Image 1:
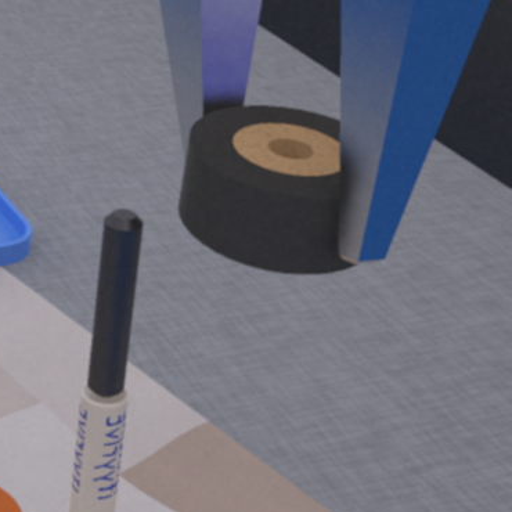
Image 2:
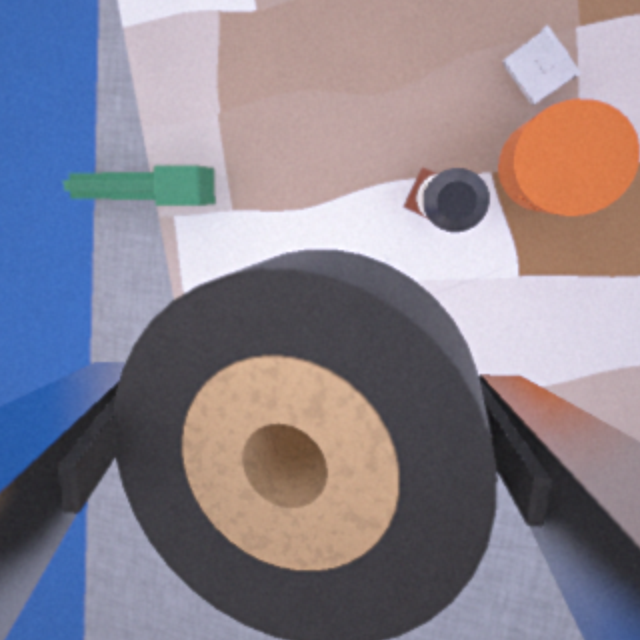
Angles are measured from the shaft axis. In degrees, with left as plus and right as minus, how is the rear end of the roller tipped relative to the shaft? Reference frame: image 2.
+2.4°
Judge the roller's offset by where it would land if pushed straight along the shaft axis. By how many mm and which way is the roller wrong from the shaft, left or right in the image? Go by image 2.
17.8 mm left
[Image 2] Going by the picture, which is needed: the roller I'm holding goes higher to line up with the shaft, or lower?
higher
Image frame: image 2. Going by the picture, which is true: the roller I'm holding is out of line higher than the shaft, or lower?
lower
